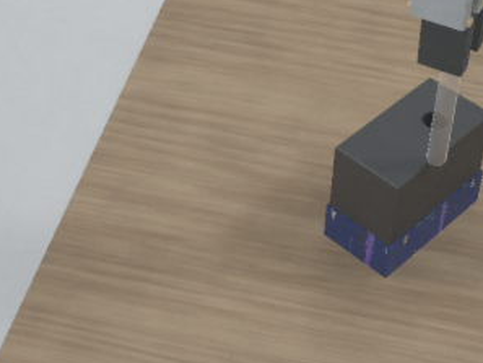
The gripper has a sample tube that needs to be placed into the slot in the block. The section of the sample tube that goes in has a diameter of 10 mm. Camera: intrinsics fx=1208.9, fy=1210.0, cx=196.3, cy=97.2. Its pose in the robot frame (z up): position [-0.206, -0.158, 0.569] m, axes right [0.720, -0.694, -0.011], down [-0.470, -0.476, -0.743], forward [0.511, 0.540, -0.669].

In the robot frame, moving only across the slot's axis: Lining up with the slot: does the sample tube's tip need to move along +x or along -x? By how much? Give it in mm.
+x, 26.5 mm
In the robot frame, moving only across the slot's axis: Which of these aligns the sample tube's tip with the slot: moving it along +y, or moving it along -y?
+y
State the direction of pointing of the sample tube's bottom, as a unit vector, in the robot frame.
[0.00, 0.00, -1.00]
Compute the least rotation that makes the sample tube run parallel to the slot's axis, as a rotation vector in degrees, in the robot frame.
[0, 0, 0]
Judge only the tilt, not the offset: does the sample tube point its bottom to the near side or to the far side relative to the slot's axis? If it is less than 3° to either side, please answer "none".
none
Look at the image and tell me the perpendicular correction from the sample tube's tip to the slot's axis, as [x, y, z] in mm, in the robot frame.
[26.5, 20.7, 0.0]
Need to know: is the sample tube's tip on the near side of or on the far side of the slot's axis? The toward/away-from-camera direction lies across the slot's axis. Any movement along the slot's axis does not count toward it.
Near side
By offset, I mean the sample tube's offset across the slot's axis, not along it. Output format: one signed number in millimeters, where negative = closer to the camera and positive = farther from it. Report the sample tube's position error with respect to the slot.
-33.4
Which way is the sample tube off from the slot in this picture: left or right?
right
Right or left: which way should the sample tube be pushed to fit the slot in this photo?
It should be pushed to the left.
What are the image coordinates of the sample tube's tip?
[436, 159]
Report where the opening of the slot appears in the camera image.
[435, 119]
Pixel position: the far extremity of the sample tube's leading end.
[437, 154]
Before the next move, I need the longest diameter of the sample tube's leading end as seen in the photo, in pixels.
18 px
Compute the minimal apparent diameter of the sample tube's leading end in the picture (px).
12 px
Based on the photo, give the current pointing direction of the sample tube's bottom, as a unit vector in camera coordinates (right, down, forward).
[0.01, 0.74, 0.67]
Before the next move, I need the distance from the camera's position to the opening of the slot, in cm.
67.0 cm
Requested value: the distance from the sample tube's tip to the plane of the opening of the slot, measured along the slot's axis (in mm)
2.2 mm
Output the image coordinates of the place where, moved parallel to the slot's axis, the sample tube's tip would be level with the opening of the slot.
[435, 162]
